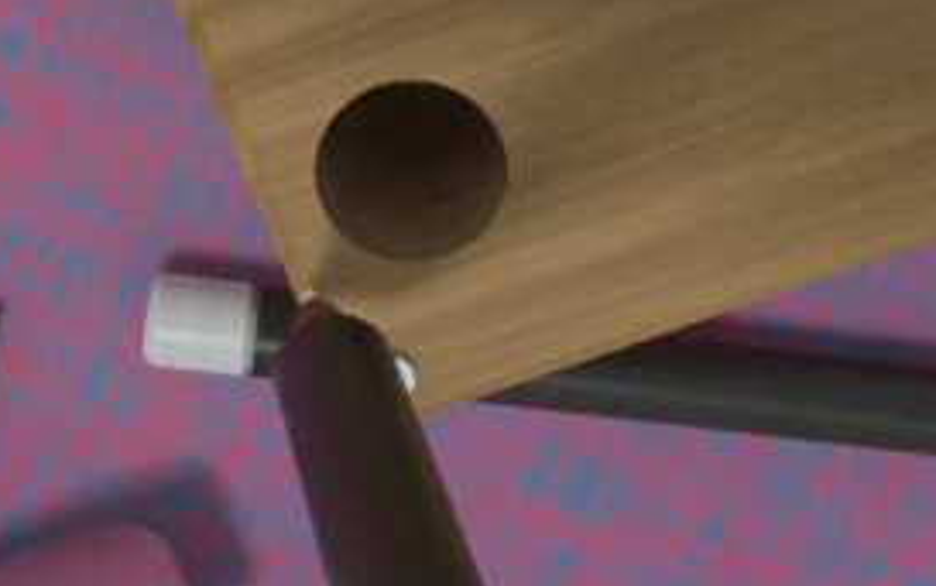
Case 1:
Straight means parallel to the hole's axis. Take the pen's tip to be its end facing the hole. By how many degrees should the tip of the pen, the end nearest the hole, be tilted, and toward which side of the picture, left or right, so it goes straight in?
8° to the right

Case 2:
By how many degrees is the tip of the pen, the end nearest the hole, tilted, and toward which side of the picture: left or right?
8° to the left

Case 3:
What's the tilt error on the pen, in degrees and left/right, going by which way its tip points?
8° left

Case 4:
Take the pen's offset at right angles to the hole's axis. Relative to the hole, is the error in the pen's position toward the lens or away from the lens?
Away from the lens

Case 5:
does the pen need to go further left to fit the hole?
no
